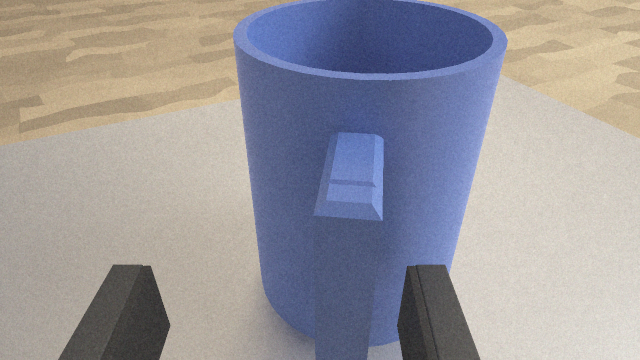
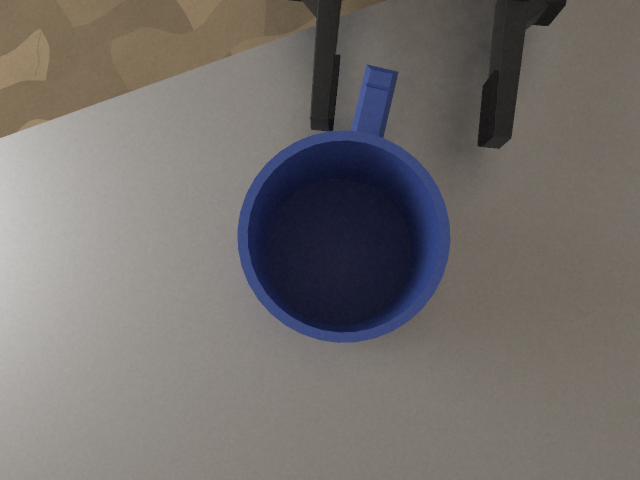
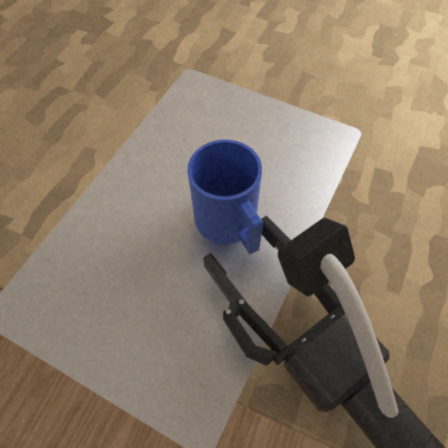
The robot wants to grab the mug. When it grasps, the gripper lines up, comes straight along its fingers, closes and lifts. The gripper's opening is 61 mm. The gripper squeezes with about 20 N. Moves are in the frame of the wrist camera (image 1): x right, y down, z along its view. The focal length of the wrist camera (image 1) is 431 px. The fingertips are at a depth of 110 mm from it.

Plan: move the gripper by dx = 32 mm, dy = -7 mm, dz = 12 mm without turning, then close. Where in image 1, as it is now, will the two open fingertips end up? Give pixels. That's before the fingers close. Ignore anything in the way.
(291, 258) and (506, 258)

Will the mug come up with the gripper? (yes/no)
yes
